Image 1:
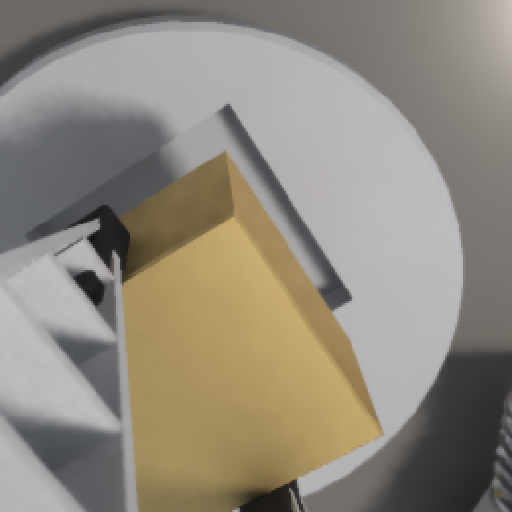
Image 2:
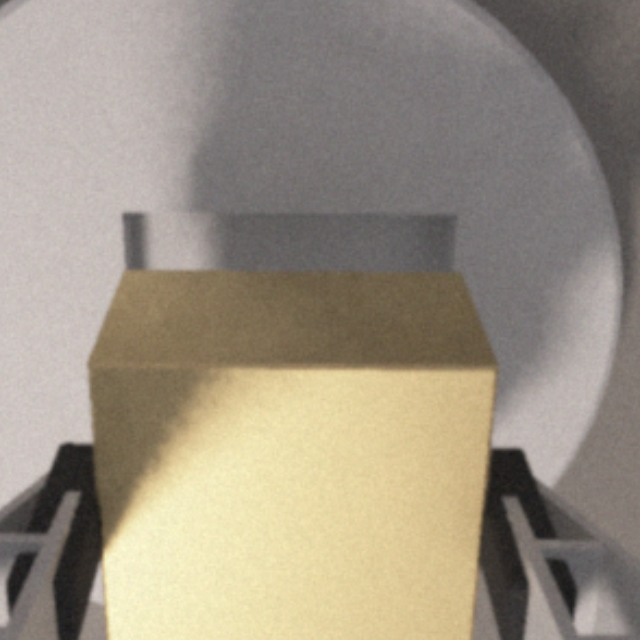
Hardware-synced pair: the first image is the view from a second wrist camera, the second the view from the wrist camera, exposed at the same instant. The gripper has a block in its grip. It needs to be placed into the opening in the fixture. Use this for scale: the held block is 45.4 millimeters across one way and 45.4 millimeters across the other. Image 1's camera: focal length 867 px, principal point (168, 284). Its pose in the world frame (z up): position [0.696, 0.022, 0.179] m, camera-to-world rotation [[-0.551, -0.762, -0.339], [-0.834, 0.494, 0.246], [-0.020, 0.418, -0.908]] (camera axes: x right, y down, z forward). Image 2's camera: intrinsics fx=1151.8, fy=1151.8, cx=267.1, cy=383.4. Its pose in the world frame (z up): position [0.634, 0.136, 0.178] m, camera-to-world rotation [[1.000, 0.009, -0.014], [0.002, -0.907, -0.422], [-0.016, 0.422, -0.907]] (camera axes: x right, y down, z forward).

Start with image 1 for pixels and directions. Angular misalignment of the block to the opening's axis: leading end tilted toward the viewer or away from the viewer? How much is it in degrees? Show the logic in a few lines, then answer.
Leading end at (187, 309)
30 mm back along its center line: (187, 394)
If it were straight, that would be at (187, 394)
The difference has a component of 0.5 px away from the viewer
At about 5.39 px/mm, that's 0.5 / 5.39 = 0.1 mm
Its back end leans asin(0.1 / 30) = 0° that way
Final answer: 0°
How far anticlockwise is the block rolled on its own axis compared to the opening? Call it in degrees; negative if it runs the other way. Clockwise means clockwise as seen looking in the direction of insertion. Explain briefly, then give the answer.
Across its leading end, its midline runs from (92, 364) to (288, 251)
Matched to the opening, that would run from (92, 364) to (288, 251)
So it's rolled about 0°
Final answer: 0
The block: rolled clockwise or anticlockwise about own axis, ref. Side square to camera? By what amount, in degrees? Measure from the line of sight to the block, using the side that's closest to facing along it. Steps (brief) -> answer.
Across its leading end, its midline runs from (92, 364) to (288, 251)
Square to the camera, that would run from (70, 309) to (304, 309)
So it's rolled about 33° anticlockwise
Final answer: 33° anticlockwise
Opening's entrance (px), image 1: (190, 267)
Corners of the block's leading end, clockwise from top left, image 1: (23, 278), (224, 152), (347, 340), (155, 443)
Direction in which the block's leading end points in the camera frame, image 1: [0.02, -0.42, 0.91]
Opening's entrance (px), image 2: (287, 366)
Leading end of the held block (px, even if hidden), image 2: (290, 420)
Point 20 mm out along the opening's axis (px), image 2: (287, 422)
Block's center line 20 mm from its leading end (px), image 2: (290, 490)
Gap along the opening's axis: 20.2 mm
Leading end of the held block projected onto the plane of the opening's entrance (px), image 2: (290, 363)
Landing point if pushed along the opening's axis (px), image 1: (187, 267)
